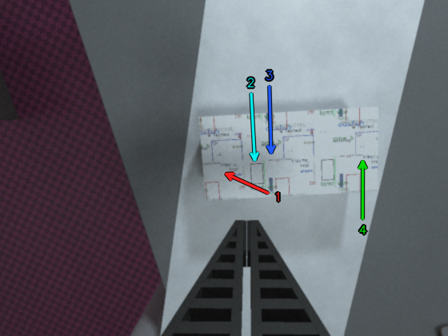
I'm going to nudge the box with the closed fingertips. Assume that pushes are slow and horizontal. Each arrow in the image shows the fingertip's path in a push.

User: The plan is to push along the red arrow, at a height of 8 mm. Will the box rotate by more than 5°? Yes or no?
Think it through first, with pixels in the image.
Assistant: The push goes from (267, 192) to (226, 173).
In the image, it goes mostly left.
The center of mass is at (284, 151).
The push's line passes below the center of mass.
Pushing left, below the center of mass, turns it clockwise.
Answer: Yes
